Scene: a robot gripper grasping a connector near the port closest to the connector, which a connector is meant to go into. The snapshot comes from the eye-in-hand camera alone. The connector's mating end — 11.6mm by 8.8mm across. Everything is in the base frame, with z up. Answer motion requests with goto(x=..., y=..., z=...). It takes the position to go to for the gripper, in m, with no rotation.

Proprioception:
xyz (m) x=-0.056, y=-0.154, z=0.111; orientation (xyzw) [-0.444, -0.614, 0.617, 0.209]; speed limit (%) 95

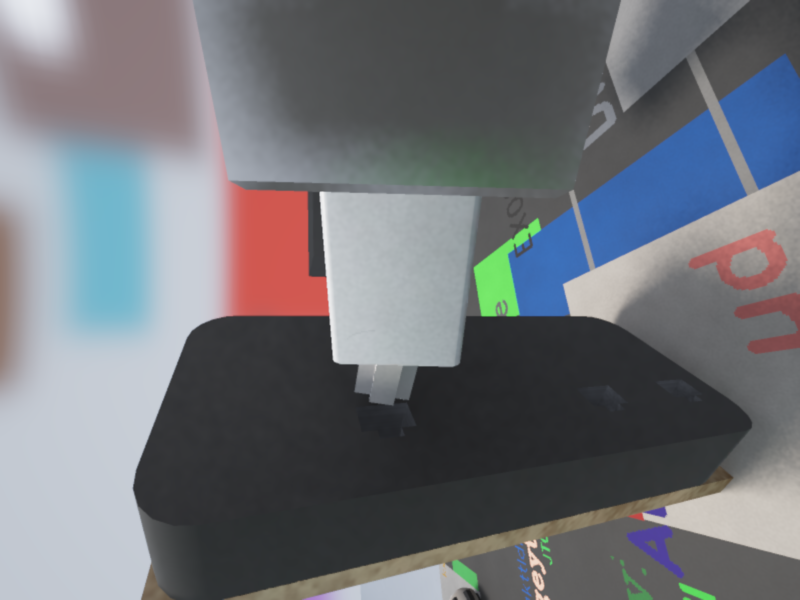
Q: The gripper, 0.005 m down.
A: goto(x=-0.056, y=-0.154, z=0.106)

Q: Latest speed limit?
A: 95%
